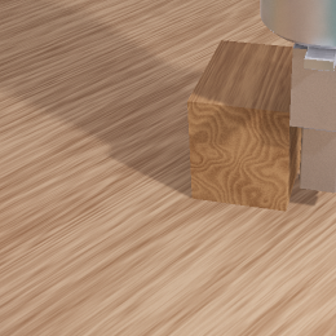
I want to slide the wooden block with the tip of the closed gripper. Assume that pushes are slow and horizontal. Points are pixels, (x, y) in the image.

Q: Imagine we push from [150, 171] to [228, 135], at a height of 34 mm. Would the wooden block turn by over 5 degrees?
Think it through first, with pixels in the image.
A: In the image, it goes mostly right.
The center of mass is at [252, 122].
The push's line passes through the center of mass.
Pushing right, through the center of mass, slides it with almost no turn.
Answer: No
